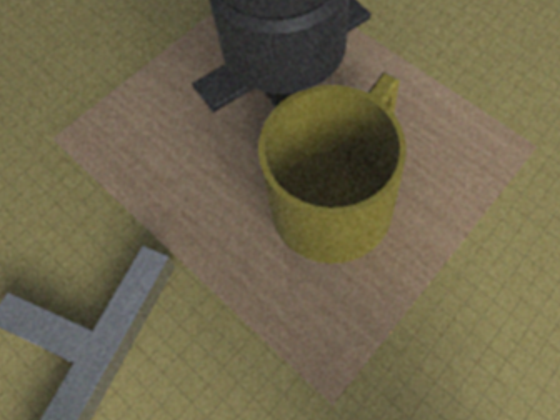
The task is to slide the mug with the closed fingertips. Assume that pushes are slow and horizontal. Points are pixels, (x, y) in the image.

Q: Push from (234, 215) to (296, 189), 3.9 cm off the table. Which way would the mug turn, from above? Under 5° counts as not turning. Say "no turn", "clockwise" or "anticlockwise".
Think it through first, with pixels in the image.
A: In the image, it goes mostly right.
The center of mass is at (337, 175). Projected to the push's height, it's at (337, 170).
The push's line passes through the center of mass.
Pushing right, through the center of mass, slides it with almost no turn.
Answer: no turn
